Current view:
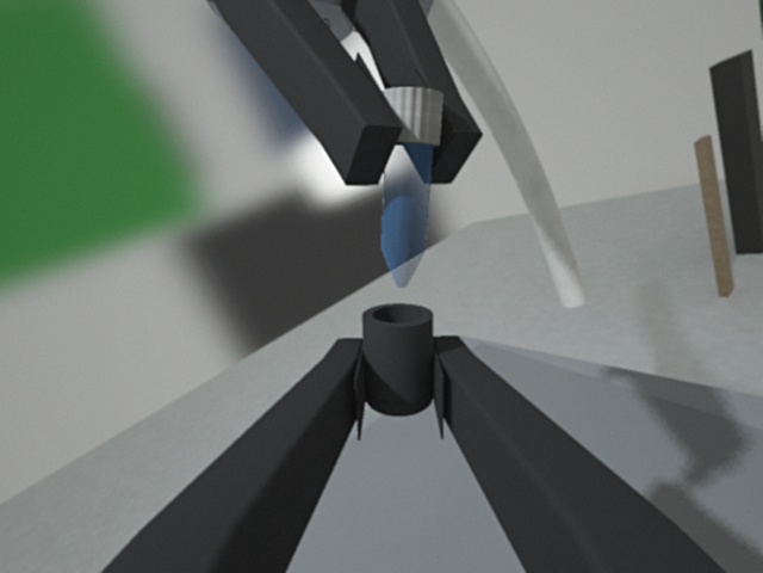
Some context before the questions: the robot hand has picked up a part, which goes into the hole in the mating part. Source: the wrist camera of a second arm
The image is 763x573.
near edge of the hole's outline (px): [397, 323]
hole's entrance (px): [397, 314]
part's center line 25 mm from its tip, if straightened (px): [400, 201]

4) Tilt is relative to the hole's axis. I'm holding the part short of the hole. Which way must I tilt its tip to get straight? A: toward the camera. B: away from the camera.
A
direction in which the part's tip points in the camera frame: [-0.04, 0.95, 0.30]
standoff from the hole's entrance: 9.3 mm
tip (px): [401, 286]
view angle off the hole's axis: 71°
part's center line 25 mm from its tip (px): [405, 201]

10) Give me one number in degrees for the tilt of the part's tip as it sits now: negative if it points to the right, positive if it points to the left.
+4°

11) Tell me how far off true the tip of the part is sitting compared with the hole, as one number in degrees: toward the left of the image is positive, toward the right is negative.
4°
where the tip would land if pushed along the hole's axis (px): [401, 315]
